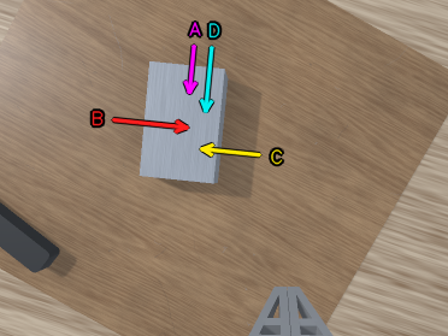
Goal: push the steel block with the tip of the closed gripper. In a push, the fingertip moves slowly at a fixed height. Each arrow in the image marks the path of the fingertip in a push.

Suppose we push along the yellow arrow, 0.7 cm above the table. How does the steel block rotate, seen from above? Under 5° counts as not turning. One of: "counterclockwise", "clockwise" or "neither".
clockwise
